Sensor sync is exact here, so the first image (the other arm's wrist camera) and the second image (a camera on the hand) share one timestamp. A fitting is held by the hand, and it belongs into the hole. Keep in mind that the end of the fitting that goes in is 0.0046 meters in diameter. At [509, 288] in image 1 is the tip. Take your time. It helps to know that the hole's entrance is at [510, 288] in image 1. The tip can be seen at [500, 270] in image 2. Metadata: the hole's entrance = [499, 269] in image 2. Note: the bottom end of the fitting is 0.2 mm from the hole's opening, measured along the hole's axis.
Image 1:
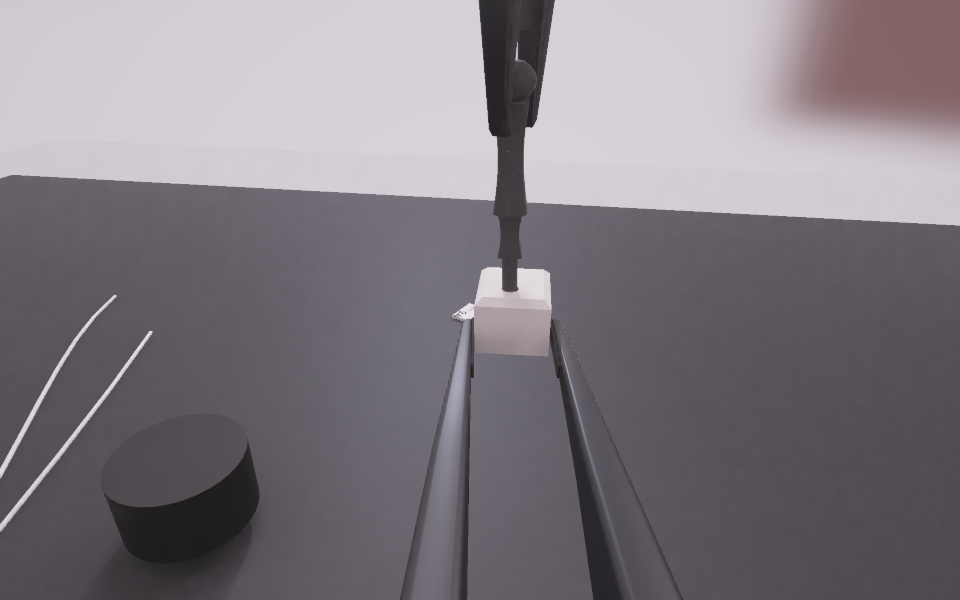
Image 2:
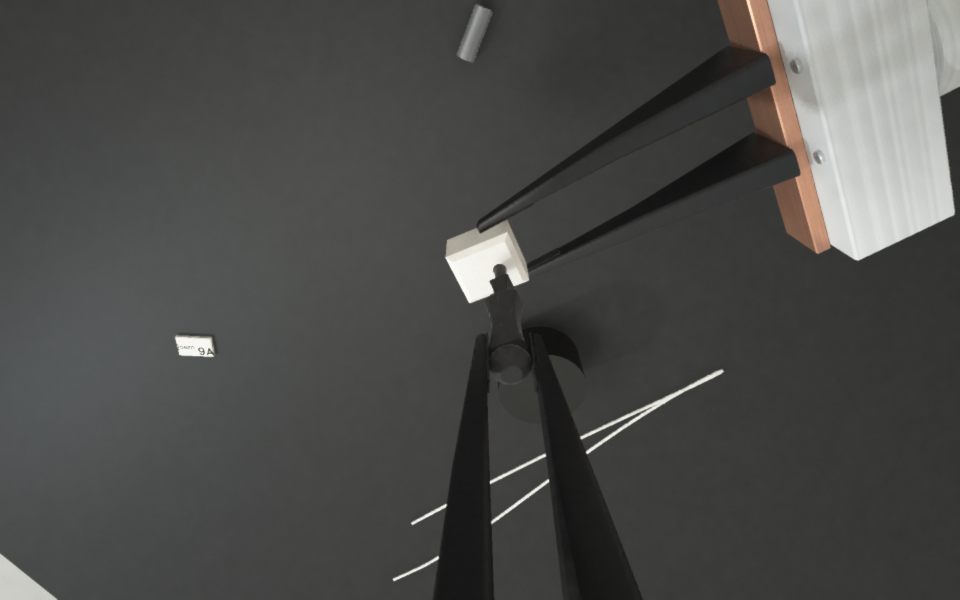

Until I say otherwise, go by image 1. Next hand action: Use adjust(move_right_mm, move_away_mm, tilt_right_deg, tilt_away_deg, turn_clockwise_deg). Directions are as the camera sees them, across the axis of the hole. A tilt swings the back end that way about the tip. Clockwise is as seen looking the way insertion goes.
adjust(0.1, 0.2, 1, 0, 0)
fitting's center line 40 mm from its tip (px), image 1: [510, 153]
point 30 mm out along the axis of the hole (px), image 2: [503, 310]
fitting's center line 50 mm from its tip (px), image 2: [508, 348]
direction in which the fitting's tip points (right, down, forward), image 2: [-0.02, -0.52, 0.85]
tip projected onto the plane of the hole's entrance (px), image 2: [500, 269]
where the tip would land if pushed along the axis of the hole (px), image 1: [509, 288]
